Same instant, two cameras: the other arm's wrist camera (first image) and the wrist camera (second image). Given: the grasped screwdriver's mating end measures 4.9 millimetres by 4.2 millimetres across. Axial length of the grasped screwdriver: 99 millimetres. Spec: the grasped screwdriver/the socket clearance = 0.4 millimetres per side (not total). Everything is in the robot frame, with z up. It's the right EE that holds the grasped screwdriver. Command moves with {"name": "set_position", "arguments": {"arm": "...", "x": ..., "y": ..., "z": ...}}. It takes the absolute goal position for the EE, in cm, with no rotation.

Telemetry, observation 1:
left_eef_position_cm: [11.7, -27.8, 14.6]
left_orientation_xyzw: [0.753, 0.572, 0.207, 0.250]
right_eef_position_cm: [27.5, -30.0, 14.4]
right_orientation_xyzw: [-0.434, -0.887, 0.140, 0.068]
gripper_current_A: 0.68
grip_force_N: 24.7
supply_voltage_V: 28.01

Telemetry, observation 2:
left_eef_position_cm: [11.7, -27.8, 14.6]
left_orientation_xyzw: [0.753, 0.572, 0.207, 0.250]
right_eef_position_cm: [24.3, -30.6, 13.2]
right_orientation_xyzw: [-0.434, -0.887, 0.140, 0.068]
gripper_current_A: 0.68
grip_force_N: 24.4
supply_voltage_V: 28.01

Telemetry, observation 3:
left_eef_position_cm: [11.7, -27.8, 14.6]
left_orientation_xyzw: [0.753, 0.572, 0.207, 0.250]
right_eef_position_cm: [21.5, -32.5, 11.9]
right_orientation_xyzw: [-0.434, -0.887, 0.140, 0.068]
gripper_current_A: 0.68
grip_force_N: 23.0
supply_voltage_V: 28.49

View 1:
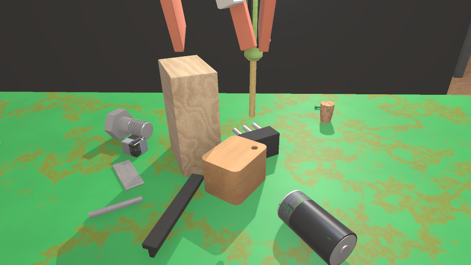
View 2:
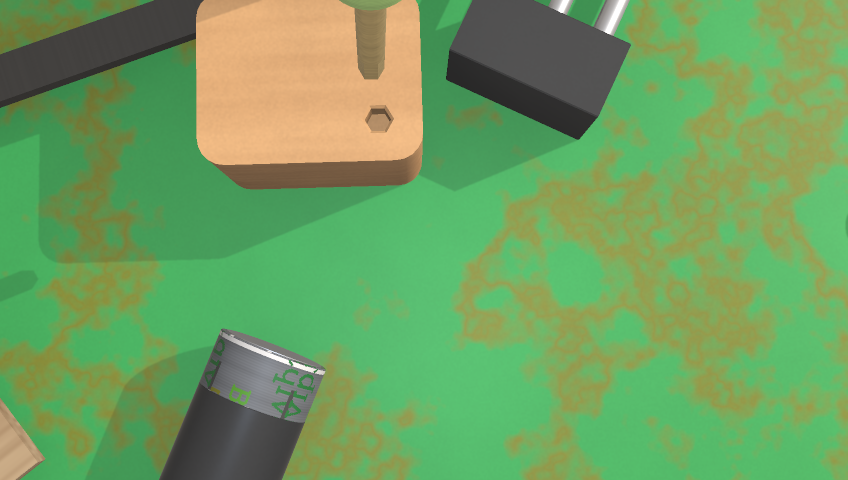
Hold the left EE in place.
{"name": "set_position", "arguments": {"arm": "left", "x": 11.7, "y": -27.8, "z": 14.6}}
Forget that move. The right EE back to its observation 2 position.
{"name": "set_position", "arguments": {"arm": "right", "x": 24.3, "y": -30.6, "z": 13.2}}
